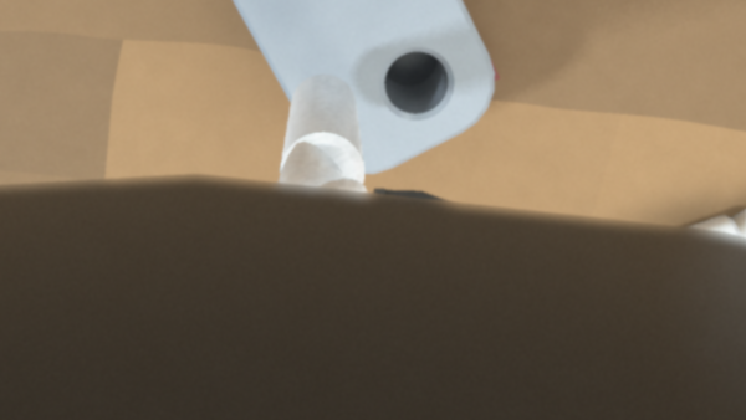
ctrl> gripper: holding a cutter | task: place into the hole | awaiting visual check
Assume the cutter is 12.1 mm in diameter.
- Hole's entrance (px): (416,84)
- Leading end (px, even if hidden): (323,105)
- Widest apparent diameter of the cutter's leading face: 52 px
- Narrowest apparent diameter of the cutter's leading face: 50 px
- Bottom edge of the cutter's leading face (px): (323,130)
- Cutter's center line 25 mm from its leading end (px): (323,138)
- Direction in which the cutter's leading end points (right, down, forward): [0.01, -0.31, 0.95]
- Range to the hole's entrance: 20.1 cm

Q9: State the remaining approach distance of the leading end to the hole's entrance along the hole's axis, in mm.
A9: Can't tell exactly from nearly end-on: probably 10 to 31 mm. A side view would settle it.
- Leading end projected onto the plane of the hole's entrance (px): (325,88)
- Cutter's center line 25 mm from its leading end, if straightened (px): (320,142)
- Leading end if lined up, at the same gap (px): (421,100)

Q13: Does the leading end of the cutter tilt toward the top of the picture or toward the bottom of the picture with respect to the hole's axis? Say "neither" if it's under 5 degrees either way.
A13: neither

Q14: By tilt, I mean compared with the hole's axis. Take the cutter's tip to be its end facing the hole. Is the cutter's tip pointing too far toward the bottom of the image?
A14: Yes

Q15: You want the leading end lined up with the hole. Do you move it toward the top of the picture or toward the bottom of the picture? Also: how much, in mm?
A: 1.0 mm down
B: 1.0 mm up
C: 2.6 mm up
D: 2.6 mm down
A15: B

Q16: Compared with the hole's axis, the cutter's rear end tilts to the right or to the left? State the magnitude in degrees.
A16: Right, 1 degree
